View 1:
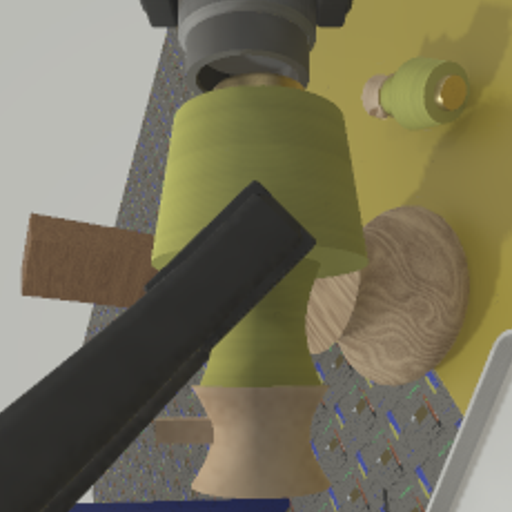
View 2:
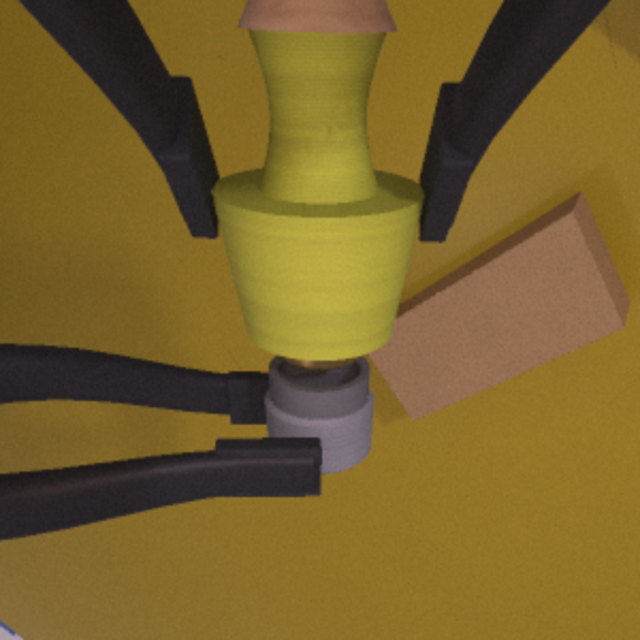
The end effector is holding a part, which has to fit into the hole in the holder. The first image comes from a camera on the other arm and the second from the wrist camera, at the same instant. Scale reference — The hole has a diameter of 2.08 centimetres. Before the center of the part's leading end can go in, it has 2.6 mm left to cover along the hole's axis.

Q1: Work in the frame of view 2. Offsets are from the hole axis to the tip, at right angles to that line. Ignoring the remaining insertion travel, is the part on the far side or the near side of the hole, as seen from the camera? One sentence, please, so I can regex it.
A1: It is on the far side.
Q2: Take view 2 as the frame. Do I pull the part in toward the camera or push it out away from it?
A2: Pull it in toward the camera, 2.4 mm.
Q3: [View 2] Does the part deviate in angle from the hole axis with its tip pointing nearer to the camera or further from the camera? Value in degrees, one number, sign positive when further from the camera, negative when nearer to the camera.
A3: 0
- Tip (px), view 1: [259, 95]
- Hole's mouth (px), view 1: [247, 82]
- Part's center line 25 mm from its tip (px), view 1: [259, 212]
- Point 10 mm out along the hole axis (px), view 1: [247, 129]
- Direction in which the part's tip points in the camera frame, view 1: [-0.01, -1.00, 0.03]
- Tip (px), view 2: [319, 352]
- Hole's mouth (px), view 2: [319, 366]
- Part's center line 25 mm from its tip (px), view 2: [319, 245]
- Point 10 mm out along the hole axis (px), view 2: [318, 328]
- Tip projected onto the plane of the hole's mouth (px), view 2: [320, 362]
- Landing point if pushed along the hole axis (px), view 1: [259, 82]
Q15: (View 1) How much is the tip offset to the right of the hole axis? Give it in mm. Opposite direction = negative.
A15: +2.4
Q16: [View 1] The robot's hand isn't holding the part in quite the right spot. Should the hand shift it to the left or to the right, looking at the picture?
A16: It should shift it to the left.
